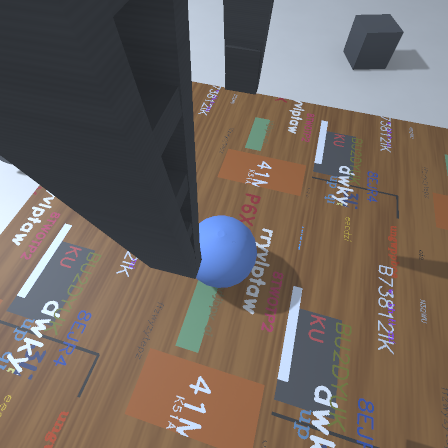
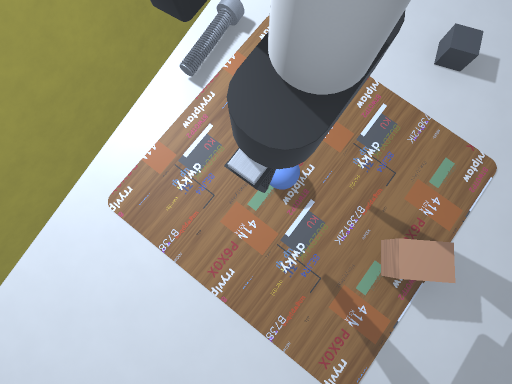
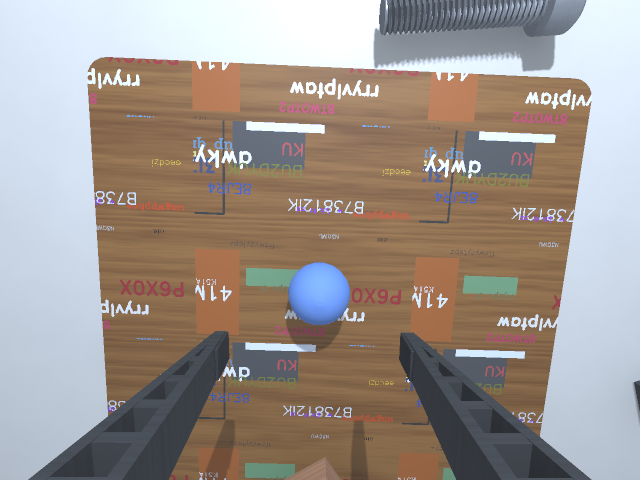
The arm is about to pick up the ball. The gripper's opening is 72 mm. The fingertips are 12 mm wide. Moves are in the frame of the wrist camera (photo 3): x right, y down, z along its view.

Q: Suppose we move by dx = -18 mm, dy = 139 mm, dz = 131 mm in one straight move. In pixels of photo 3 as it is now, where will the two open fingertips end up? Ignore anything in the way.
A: (250, 467) and (339, 467)

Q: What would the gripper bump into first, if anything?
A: The table

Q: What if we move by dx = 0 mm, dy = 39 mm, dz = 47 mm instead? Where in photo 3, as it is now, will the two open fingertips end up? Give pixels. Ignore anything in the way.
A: (251, 388) and (379, 388)

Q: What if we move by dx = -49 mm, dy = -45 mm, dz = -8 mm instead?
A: (100, 237) and (282, 239)

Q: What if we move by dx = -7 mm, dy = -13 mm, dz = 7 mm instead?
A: (218, 311) and (381, 312)

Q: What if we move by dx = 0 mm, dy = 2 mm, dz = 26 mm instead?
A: (242, 333) and (387, 334)

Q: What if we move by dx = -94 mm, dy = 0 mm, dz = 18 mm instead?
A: (41, 333) and (194, 334)

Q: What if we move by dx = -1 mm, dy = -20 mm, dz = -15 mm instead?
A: (215, 303) and (405, 305)

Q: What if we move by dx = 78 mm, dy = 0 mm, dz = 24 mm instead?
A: (401, 330) and (546, 331)
